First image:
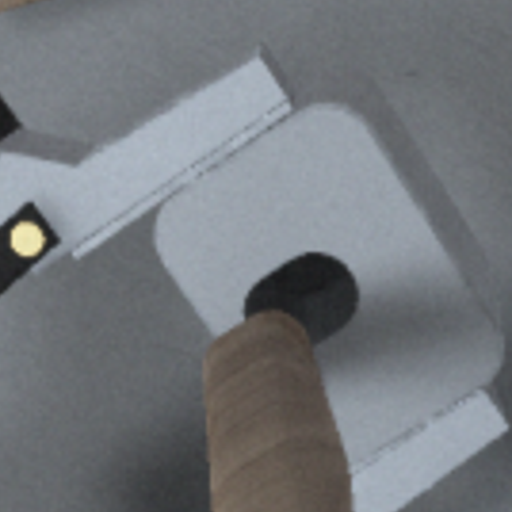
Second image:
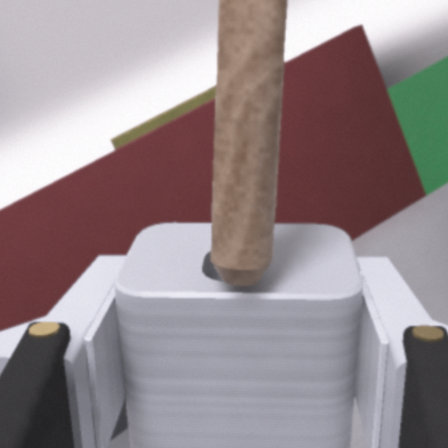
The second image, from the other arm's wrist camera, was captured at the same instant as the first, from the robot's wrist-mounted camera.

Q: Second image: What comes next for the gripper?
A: Tilt the held fork handle's back end 3 degrees left and 7 degrees closer to the camera, pivoting on its leading end. Turn it 2 degrees counterclockwise, as seen from its back end. Shift the held fork handle 1.3 mm left and 9.0 mm farther from the camera. Then guide it straight in.

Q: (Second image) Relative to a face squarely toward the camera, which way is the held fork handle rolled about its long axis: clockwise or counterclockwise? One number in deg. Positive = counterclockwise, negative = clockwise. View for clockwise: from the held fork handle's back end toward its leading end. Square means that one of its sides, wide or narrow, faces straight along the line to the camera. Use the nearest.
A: -4
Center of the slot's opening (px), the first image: (300, 304)
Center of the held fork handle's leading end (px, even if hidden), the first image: (255, 351)
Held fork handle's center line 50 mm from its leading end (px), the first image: (275, 456)
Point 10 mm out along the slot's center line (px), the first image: (296, 322)
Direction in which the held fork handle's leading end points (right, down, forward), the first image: [-0.10, -0.32, 0.94]
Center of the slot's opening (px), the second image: (234, 262)
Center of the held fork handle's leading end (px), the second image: (241, 276)
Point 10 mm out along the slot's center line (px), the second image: (233, 214)
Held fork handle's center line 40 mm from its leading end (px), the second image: (251, 44)
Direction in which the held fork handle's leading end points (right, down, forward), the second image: [-0.04, 0.96, 0.27]
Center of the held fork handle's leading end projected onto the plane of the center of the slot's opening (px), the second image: (241, 283)
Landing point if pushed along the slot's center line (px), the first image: (255, 348)

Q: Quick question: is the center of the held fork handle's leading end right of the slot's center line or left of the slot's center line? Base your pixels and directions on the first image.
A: Left

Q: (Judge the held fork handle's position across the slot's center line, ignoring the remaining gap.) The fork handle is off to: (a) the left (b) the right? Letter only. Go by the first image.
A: a
